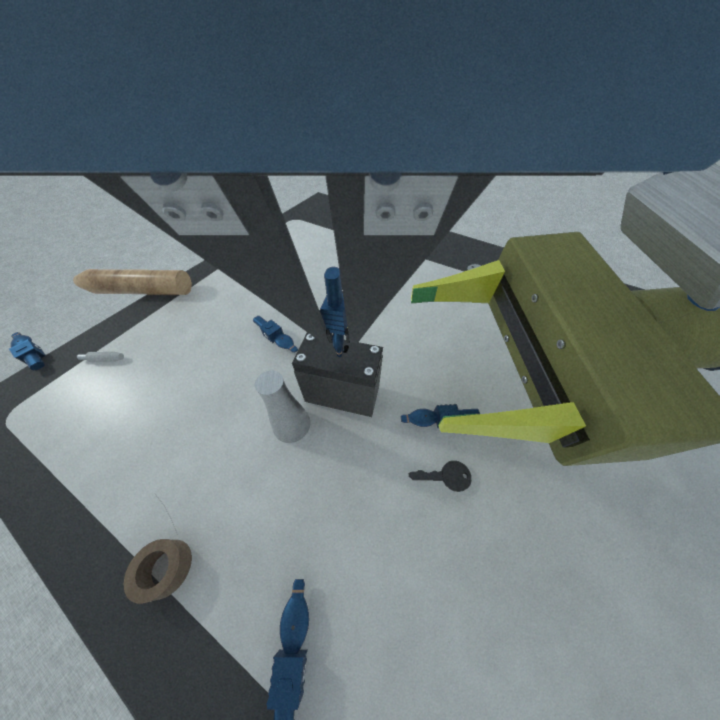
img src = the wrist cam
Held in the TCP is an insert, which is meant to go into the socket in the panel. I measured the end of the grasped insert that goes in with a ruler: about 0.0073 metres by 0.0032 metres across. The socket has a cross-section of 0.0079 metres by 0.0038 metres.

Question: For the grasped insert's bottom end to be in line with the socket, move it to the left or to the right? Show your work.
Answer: Tip at (340,354), socket at (345,348)
Gap along the axis ≈ 8.2 mm
Pushed straight in, it lands at (341,361)
Its miss has a component of 5.8 px to the left
Scale that way ≈ 1.37 px/mm
Offset = 5.8 / 1.37 = 4.2 mm
So: right
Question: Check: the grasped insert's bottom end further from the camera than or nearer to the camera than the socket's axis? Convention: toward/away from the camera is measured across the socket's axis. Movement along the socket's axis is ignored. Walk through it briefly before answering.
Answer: Tip at (340,354), socket at (345,348)
Gap along the axis ≈ 8.2 mm
Pushed straight in, it lands at (341,361)
Its miss has a component of 12.1 px nearer to the camera
Scale that way ≈ 1.09 px/mm
Offset = 12.1 / 1.09 = 11.1 mm
So: nearer
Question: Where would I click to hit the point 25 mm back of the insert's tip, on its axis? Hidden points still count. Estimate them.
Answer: (338,330)
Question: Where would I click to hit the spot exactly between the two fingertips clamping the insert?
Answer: (339,340)
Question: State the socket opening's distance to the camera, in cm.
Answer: 19.6 cm
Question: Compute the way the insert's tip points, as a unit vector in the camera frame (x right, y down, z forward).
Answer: [0.00, 0.59, 0.81]
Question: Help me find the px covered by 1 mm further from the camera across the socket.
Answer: 1.1
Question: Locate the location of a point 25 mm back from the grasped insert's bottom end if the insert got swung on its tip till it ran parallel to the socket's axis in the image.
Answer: (338,330)
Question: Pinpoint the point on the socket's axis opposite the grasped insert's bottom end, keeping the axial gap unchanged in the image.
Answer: (345,341)
